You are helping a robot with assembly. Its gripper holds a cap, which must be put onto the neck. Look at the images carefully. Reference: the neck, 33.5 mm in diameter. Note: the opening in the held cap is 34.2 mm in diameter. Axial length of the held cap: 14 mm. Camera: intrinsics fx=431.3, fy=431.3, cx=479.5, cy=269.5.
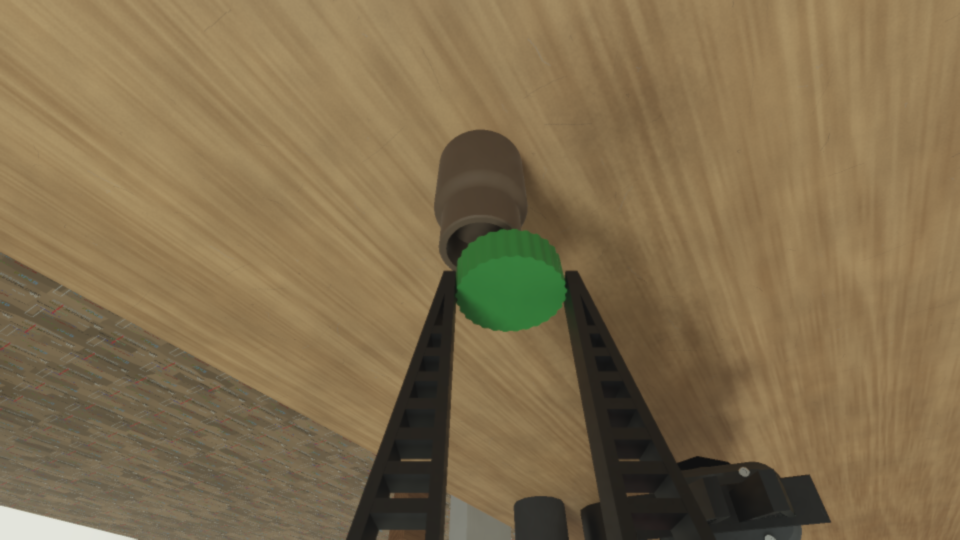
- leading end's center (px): (508, 270)
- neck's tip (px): (480, 249)
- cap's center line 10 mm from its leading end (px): (510, 289)
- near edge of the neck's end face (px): (478, 217)
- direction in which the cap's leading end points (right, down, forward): [-0.02, -0.69, 0.73]
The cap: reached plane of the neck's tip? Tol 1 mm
no
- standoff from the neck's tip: 11.3 mm
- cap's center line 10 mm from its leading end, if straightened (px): (509, 289)
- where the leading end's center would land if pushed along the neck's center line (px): (507, 250)
